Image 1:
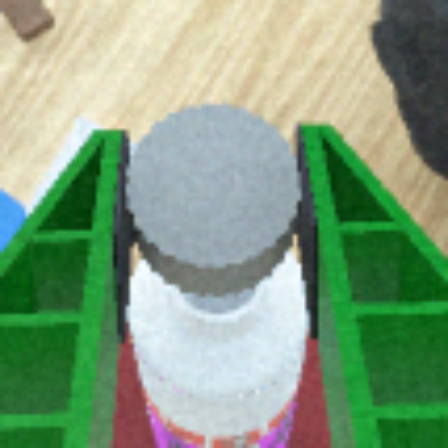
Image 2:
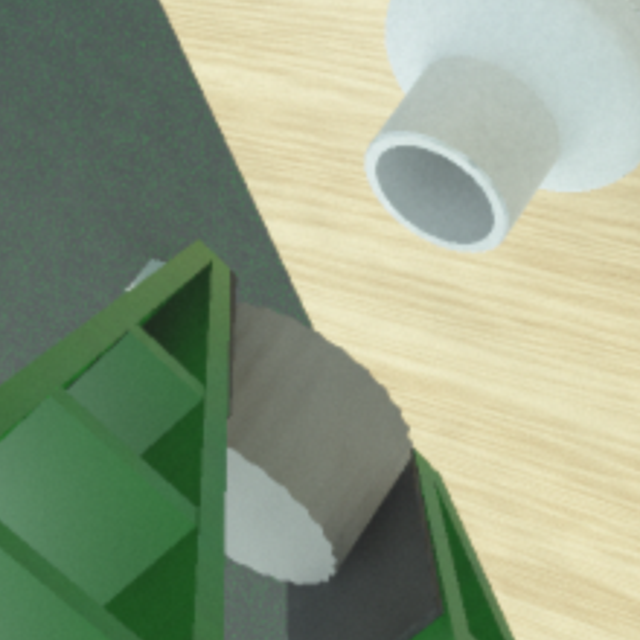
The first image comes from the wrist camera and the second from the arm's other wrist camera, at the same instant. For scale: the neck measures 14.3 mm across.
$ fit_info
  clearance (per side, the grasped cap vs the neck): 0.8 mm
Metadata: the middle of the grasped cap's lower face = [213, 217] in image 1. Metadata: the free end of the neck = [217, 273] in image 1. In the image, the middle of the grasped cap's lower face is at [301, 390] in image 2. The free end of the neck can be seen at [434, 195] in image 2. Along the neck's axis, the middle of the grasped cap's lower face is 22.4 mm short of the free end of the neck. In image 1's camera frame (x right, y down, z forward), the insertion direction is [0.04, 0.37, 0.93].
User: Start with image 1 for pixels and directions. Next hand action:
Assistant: It's lined up and straight, so push it straight on.
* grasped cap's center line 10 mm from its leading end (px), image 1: [213, 189]
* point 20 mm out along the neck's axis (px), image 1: [216, 225]
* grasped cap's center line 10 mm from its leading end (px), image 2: [236, 484]
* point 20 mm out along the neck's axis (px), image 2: [315, 366]
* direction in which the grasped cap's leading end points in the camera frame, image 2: [0.53, -0.76, 0.38]
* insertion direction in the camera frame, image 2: [0.53, -0.76, 0.38]
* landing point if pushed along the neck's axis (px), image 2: [435, 198]
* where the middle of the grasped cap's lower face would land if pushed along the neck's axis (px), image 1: [215, 272]
